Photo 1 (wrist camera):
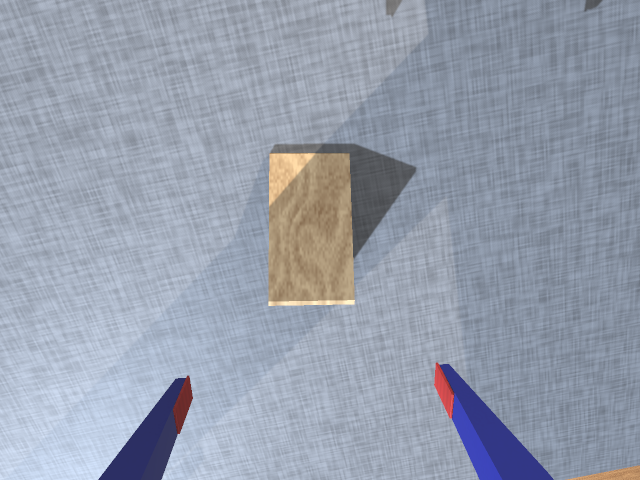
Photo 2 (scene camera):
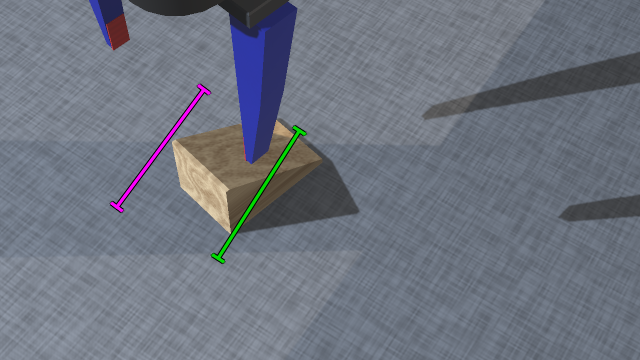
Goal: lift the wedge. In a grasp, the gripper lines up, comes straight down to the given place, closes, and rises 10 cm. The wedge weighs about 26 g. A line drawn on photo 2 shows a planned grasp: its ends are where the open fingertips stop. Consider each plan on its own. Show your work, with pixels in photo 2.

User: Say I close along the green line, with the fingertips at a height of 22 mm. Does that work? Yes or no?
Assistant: Open fingertips: (218, 258) and (299, 130)
Way in: clear.
The fingers overlap it by 8 mm from their tips.
They meet a corner or a slope.
That's too steep for friction to hold.
Answer: No

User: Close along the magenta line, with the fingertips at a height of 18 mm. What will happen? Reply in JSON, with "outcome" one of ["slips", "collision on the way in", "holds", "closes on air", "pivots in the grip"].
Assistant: Open fingertips: (116, 206) and (203, 89)
Way in: clear.
Between the pads: nothing. They close 8 mm to the side of it.
Answer: {"outcome": "closes on air"}
